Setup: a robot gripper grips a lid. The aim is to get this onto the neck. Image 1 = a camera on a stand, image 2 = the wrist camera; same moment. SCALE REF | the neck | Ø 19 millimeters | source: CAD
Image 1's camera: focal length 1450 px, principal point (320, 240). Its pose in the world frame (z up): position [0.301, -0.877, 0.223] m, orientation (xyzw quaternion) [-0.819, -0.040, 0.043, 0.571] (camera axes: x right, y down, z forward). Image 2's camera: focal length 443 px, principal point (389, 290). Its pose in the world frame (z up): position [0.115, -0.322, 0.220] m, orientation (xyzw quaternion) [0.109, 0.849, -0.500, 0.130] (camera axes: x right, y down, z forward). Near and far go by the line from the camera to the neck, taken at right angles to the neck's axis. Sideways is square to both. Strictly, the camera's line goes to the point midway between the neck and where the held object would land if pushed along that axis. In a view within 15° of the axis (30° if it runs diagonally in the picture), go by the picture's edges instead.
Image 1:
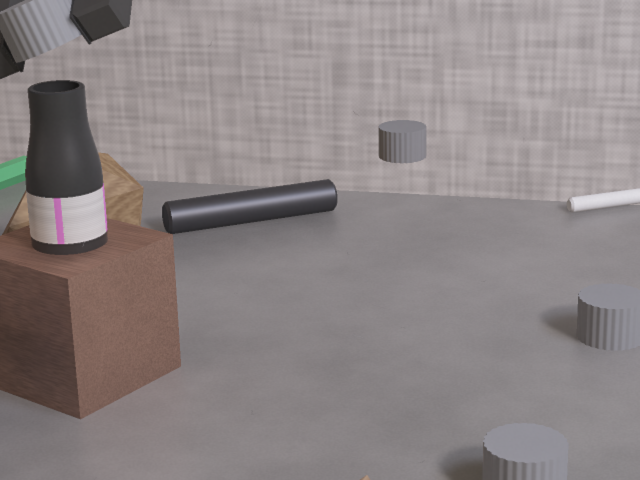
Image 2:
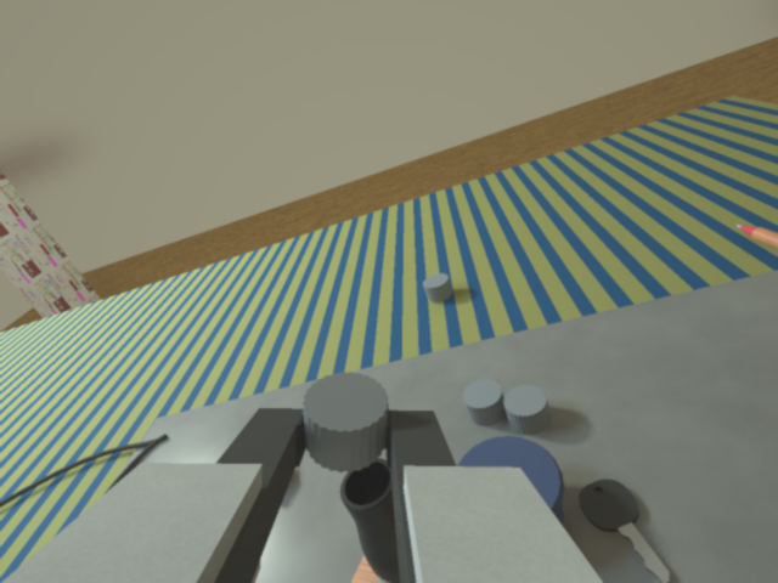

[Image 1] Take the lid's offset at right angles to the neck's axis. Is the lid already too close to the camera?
Yes
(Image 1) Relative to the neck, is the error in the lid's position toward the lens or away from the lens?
Toward the lens
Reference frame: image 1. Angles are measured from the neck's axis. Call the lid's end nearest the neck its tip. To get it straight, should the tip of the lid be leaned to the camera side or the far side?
Lean it 7° to the far side.
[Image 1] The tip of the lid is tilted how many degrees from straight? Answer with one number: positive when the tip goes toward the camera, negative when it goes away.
+7°
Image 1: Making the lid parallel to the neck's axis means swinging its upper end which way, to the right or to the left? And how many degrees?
20° right
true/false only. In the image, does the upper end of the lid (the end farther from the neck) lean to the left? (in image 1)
true
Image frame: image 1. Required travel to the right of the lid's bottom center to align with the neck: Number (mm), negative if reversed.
0.4
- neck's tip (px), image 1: (56, 86)
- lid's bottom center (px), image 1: (51, 46)
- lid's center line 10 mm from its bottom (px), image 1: (37, 18)
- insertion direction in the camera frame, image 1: [0.02, 0.94, 0.34]
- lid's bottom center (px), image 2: (346, 438)
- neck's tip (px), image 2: (367, 482)
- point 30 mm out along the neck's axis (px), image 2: (330, 417)
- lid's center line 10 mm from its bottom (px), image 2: (346, 415)
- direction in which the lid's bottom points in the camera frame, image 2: [-0.04, 0.87, 0.48]
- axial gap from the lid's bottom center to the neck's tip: 14.9 mm
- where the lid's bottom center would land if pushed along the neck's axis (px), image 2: (363, 468)
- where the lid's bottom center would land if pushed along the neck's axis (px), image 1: (55, 90)
